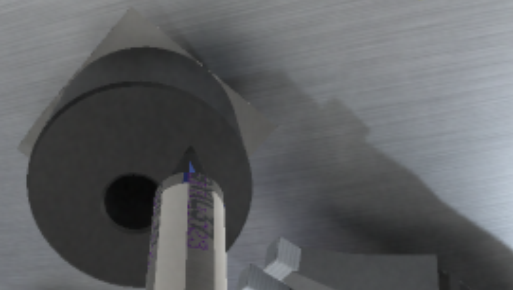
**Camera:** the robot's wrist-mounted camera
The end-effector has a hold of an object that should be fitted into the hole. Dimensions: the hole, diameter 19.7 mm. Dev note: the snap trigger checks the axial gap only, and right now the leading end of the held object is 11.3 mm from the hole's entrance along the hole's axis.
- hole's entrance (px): (134, 204)
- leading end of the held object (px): (190, 148)
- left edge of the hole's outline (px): (103, 202)
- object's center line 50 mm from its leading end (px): (187, 265)
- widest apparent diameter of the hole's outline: 61 px
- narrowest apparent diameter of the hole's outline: 54 px
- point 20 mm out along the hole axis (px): (130, 233)
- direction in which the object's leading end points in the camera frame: [0.04, -0.50, 0.87]
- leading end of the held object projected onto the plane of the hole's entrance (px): (189, 135)

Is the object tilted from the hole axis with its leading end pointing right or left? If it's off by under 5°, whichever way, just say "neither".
neither

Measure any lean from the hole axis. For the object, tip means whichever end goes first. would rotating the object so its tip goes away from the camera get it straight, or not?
yes

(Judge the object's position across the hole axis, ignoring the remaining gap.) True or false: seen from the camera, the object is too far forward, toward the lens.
True

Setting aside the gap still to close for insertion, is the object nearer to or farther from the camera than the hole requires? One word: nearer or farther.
nearer
